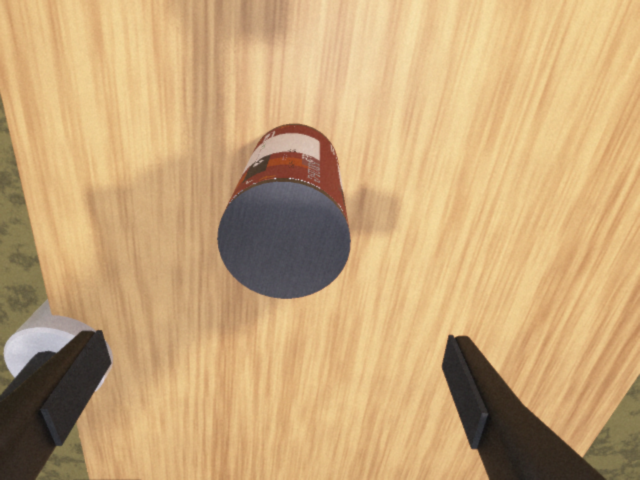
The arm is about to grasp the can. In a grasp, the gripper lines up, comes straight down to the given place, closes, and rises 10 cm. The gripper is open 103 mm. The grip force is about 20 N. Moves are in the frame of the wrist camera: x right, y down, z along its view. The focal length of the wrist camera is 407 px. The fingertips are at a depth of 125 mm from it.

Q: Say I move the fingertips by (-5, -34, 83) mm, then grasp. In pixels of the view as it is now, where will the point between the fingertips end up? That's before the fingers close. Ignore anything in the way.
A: (283, 237)

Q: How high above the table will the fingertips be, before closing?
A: 115 mm

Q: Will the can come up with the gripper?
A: Yes.
